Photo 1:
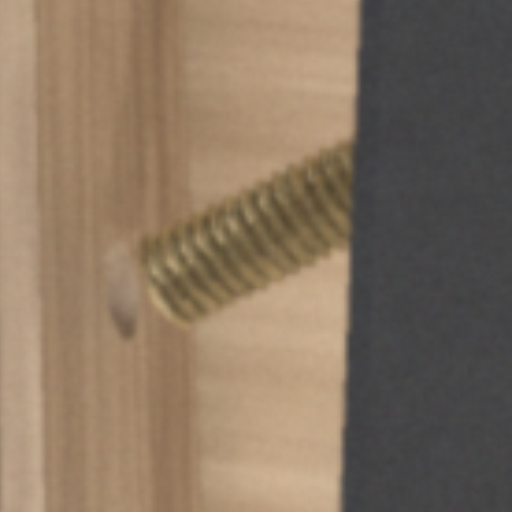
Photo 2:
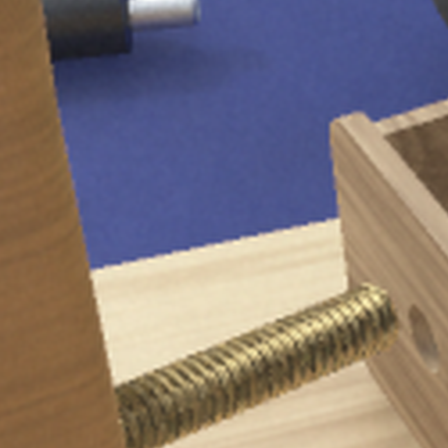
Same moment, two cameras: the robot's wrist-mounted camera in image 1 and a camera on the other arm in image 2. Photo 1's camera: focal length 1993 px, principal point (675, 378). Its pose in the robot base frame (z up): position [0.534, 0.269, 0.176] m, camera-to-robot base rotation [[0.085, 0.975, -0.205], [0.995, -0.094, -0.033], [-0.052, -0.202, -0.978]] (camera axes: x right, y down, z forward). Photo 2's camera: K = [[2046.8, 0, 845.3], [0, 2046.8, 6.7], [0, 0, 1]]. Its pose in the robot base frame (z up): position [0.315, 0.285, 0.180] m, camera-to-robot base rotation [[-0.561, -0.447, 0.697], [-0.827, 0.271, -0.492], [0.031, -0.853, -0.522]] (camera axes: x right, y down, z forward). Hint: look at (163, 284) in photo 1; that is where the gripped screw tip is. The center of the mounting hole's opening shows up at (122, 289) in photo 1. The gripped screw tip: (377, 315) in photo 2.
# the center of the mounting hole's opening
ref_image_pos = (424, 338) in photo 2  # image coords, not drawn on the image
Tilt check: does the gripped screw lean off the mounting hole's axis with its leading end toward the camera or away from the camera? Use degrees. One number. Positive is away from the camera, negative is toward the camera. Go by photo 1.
7
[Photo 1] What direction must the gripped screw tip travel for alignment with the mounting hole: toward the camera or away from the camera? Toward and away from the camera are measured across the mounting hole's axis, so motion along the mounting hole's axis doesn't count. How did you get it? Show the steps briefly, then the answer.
Photo 1: leading end at (163, 284), mounting hole at (122, 289)
Photo 2: leading end at (377, 315), mounting hole at (424, 338)
Let g be the gap along the axis, d the offset away from photo 1's camera, and s the offset downward in photo 1
s ≈ -0.1 mm
In photo 1 it looks 3.1 mm out along the axis: 0.96 g + 0.29 d = 3.1
In photo 2 it looks -4.3 mm across the axis (down is positive): 0.9 d - 0.44 s = -4.3
Solving: g = 4.7 mm, d = -4.8 mm
Answer: away
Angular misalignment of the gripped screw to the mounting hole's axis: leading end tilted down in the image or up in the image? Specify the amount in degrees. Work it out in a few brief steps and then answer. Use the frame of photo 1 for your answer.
Leading end at (163, 284)
10 mm back along its center line: (273, 229)
If it were straight, that would be at (289, 272)
The difference has a component of 43.8 px up in the image
At about 12.93 px/mm, that's 43.8 / 12.93 = 3.4 mm
Its back end leans asin(3.4 / 10) = 20° that way, so its leading end points down in the image
Answer: down, 20 degrees
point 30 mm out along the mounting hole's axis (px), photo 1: (491, 254)
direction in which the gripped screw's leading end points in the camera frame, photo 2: [0.60, -0.21, 0.77]
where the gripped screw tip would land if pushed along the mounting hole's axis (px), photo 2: (416, 301)
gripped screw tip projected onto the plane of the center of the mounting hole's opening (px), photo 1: (103, 290)
